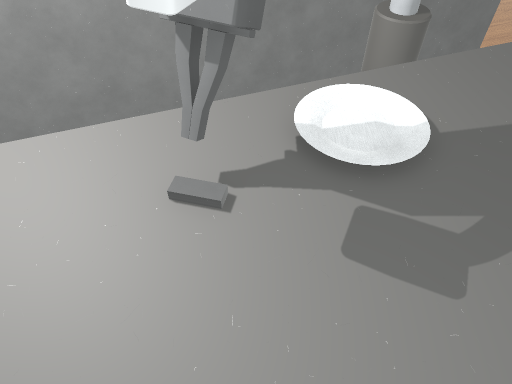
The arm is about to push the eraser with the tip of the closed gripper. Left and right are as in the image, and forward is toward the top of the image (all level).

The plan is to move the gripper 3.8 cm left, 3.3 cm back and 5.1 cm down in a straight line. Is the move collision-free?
No.
